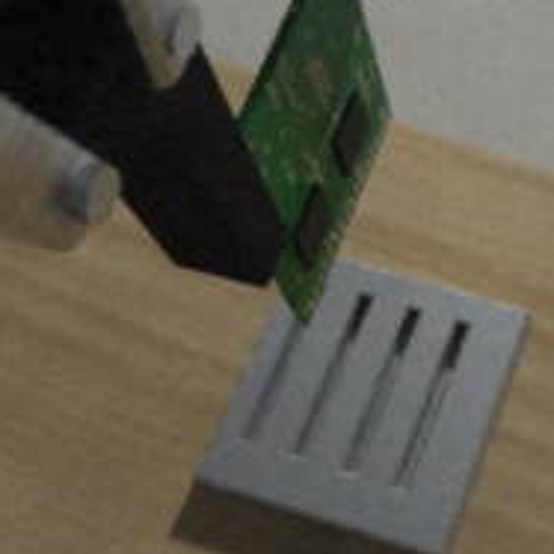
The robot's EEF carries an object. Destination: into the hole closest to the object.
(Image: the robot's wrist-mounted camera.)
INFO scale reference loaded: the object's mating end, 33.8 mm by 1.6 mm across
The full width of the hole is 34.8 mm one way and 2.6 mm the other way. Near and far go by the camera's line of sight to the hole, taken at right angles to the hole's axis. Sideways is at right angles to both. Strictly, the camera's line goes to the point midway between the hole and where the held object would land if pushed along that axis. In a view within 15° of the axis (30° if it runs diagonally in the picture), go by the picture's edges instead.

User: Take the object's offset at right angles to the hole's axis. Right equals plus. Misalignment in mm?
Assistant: -2.0 mm
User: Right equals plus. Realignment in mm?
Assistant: 2.0 mm
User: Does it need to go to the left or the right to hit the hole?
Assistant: right
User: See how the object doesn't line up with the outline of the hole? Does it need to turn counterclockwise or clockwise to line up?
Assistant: clockwise
